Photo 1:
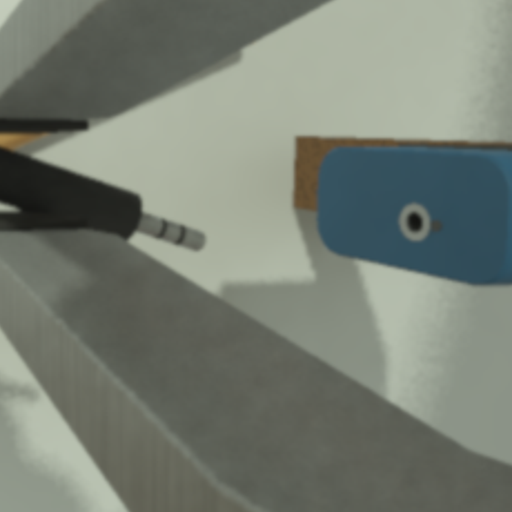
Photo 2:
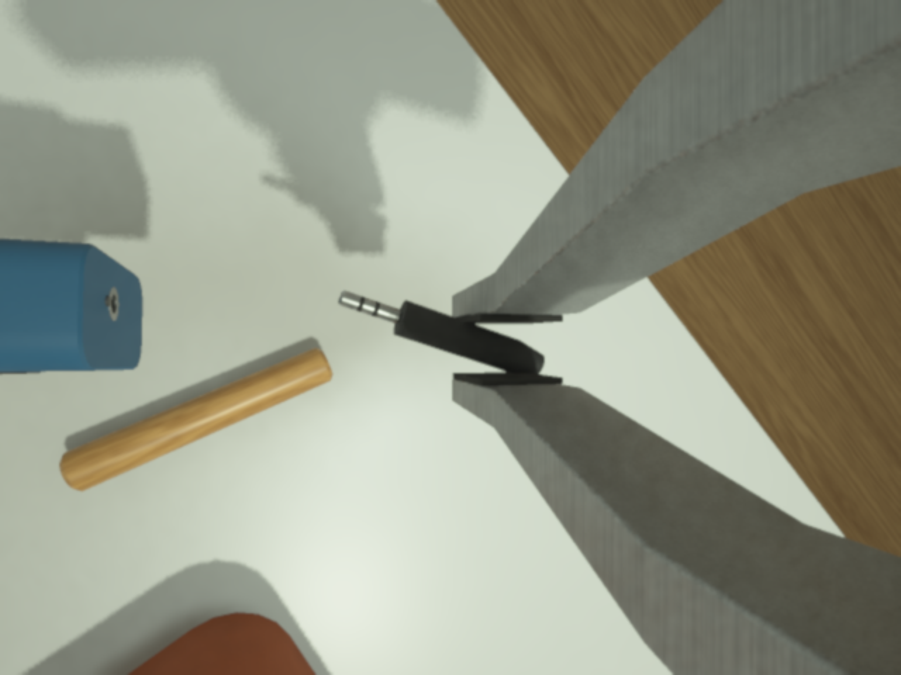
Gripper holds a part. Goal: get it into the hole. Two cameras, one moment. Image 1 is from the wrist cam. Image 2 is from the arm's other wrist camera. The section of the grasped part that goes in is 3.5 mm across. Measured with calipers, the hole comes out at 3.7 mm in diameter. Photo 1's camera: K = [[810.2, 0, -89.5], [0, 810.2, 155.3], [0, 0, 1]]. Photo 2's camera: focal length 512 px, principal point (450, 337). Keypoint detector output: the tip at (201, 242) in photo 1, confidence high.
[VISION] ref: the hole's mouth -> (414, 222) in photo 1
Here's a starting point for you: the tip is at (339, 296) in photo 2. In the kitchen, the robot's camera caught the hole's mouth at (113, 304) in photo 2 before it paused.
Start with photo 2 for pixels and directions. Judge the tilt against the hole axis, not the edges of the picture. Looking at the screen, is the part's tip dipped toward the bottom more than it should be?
No
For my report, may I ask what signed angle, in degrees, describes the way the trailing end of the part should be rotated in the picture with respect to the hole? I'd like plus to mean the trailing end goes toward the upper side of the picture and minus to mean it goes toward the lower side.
+17.3°
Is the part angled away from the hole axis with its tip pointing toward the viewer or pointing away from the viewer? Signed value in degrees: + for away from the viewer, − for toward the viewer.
3.2
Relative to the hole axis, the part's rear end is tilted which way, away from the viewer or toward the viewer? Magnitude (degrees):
toward, 3.2 degrees
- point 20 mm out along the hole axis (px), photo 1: (316, 223)
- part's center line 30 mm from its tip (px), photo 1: (38, 187)
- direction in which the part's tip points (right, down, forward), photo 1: [0.92, 0.31, 0.24]
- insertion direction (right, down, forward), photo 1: [0.98, 0.01, 0.22]
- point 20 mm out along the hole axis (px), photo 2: (227, 306)
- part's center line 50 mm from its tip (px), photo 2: (536, 363)
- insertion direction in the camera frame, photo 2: [-0.94, -0.01, -0.34]
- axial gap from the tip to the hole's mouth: 43 mm
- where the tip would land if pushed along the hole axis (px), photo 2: (112, 289)
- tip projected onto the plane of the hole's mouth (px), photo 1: (419, 238)
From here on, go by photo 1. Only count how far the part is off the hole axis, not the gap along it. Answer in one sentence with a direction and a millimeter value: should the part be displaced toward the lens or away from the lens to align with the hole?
It should be displaced 1 mm away from the lens.
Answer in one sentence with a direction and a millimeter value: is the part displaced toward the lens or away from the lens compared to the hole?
It is displaced 1 mm toward the lens.
